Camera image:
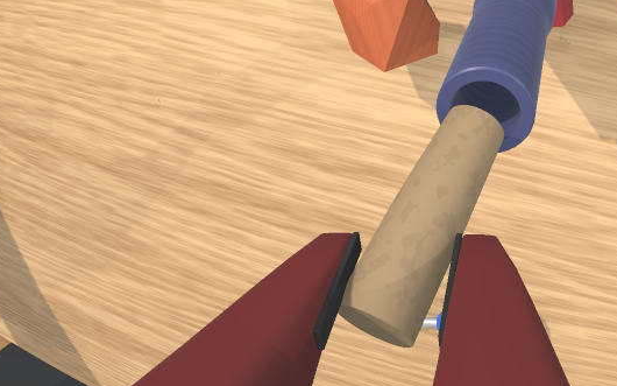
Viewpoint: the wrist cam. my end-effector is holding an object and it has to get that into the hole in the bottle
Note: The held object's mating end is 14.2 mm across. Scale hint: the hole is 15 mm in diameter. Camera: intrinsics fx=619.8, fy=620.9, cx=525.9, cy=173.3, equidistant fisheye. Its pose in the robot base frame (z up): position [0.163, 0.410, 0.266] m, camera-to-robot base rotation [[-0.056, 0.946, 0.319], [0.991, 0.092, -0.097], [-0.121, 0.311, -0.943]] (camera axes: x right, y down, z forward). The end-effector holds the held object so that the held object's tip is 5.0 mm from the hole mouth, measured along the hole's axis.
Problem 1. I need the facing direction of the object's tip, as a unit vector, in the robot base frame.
[-0.59, 0.23, -0.77]

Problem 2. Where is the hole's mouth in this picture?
(484,112)

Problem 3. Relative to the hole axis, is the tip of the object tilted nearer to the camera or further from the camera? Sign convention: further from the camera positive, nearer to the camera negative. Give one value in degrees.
-24

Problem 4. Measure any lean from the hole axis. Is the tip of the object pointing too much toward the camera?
Yes

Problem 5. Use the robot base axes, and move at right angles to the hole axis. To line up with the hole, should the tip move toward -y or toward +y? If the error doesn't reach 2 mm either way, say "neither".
neither

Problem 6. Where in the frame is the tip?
(476,125)

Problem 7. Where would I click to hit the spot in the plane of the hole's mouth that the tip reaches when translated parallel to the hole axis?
(479,113)

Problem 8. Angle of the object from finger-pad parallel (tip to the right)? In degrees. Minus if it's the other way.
20

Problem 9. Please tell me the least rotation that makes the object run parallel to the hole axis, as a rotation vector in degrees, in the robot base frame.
[-15, -20, 6]

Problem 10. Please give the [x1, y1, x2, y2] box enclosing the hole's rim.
[449, 80, 520, 143]

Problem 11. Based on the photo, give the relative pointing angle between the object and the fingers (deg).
35°

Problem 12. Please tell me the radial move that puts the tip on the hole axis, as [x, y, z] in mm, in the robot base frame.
[-0.2, 1.1, 0.0]

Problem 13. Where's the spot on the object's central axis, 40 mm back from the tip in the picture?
(386,300)

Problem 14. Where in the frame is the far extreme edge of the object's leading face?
(473,142)

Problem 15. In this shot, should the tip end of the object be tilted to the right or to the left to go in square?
It should be tilted to the left.

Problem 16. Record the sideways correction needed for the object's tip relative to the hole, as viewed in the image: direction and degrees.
Left, 10°

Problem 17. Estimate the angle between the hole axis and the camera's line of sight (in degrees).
31°
